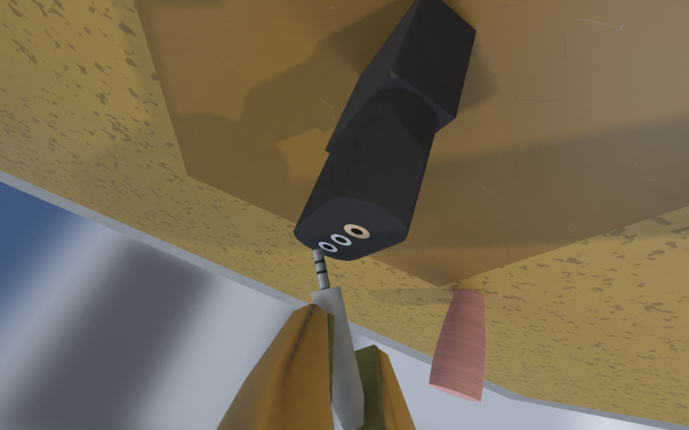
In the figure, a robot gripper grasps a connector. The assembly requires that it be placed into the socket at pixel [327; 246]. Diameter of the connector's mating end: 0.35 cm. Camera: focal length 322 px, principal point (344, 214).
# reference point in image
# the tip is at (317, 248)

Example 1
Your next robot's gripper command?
Tilt the connector's back end 33° left and 9° towards the camera, pivoting on its tip. Move the connector 3.3 mm right and 2.3 mm away from the camera. Then guide it straight in.
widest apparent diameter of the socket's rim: 11 px
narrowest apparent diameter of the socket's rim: 4 px
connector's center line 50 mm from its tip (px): (349, 409)
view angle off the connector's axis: 81°
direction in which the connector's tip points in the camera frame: [-0.22, -0.94, 0.24]
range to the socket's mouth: 11.3 cm
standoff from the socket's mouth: 2.8 mm
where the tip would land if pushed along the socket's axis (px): (320, 241)
